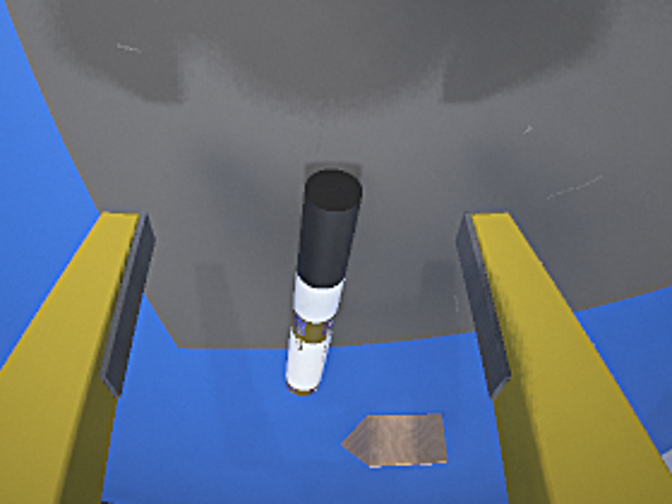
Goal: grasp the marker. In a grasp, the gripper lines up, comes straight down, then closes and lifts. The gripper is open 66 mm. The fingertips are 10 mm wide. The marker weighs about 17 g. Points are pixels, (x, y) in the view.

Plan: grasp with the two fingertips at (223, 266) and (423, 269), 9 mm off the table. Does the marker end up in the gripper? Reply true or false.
true
